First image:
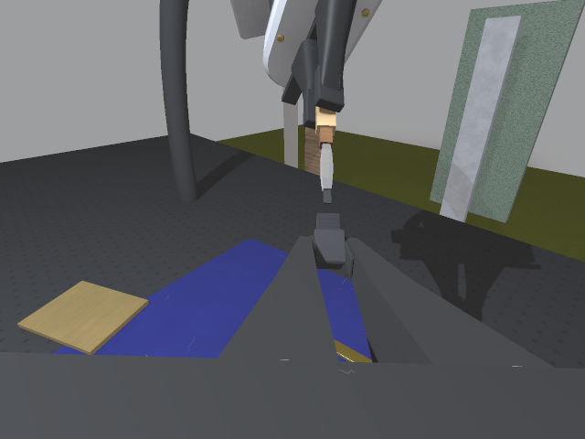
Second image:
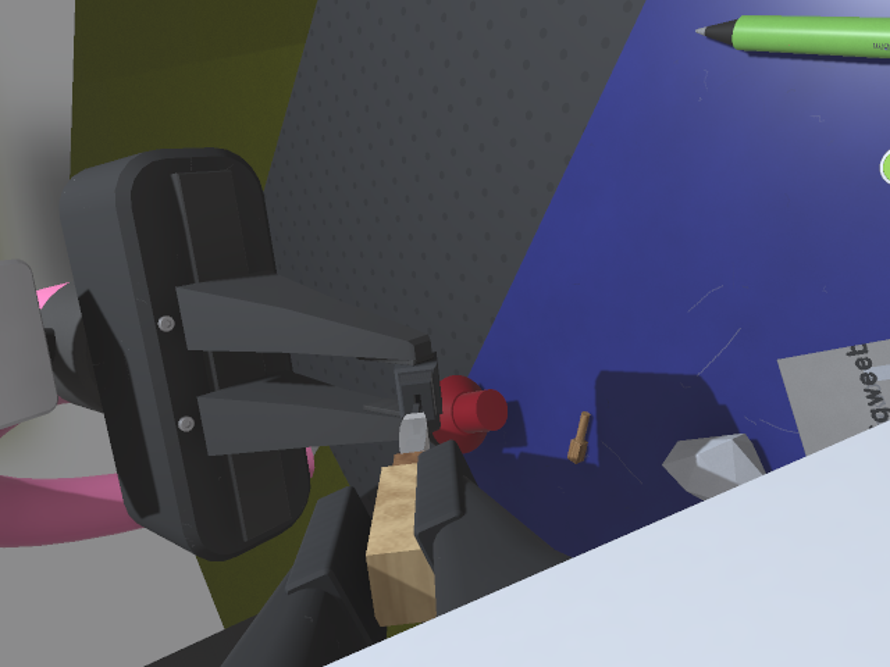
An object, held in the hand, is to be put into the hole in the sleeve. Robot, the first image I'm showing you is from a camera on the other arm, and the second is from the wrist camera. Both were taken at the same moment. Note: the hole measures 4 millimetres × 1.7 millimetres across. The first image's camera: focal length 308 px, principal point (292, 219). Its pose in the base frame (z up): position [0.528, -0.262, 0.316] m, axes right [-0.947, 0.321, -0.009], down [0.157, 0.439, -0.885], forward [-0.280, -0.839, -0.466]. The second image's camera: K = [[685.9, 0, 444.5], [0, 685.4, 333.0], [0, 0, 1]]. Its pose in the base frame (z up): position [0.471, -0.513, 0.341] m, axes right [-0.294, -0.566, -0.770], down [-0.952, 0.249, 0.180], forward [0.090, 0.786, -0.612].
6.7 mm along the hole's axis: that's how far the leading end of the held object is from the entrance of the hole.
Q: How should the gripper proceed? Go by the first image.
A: It's lined up and straight, so push it straight in.
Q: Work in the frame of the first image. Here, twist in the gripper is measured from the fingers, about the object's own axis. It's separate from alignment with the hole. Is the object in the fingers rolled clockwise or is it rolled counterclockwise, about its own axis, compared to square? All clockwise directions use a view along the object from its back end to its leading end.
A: Clockwise
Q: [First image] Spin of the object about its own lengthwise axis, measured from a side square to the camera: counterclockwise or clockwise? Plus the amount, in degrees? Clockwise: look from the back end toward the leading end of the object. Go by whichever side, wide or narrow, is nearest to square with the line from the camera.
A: Can't tell exactly from this view: probably between 18 deg clockwise and 42 deg counterclockwise. I'd look again from closer, or from another side.
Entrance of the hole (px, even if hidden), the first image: (327, 216)
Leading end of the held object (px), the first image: (327, 203)
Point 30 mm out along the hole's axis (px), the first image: (326, 162)
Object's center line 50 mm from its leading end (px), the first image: (325, 120)
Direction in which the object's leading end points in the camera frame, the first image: [-0.03, 0.91, -0.40]
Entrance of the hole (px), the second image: (417, 402)
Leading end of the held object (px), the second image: (417, 411)
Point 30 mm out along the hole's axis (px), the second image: (414, 448)
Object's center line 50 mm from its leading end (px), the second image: (410, 511)
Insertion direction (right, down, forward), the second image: [-0.02, -0.20, 0.98]
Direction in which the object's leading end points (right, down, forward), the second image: [-0.02, -0.20, 0.98]
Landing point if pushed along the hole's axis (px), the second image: (417, 402)
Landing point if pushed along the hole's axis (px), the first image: (327, 216)
